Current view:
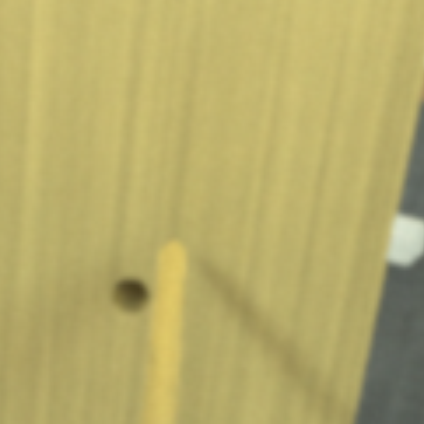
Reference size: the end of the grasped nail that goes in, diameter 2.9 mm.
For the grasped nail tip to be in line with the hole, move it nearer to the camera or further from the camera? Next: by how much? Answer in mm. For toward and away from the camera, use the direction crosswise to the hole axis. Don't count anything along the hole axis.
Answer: Further, 9.4 mm

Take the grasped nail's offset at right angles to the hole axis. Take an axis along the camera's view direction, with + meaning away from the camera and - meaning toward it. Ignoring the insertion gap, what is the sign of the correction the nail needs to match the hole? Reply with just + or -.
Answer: +

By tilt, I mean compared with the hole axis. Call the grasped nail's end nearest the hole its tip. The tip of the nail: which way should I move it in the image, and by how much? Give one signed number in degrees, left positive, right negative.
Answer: -5°

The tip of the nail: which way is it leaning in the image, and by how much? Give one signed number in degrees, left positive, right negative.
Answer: 5°

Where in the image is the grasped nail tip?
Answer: (174, 242)

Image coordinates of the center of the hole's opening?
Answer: (130, 296)

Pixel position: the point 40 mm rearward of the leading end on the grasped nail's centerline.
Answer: (160, 394)

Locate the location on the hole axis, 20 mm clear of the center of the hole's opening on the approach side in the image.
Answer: (104, 362)

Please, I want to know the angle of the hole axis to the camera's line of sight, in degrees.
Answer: 22 deg

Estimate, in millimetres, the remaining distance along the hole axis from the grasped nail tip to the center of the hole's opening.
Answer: 3.6 mm

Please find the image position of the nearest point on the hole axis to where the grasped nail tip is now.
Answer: (126, 306)

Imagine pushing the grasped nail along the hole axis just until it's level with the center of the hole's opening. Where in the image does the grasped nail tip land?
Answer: (177, 232)

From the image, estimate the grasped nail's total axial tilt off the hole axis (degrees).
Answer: 5 deg
